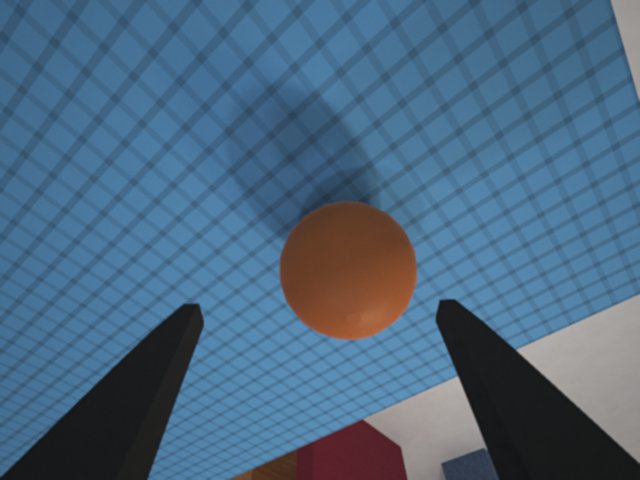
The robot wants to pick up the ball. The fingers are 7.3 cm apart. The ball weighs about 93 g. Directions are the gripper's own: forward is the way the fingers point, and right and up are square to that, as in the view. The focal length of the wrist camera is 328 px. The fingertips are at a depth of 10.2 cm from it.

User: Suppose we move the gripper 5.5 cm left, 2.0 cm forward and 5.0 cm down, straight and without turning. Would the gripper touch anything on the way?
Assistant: No.

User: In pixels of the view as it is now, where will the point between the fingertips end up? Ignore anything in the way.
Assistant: (196, 365)
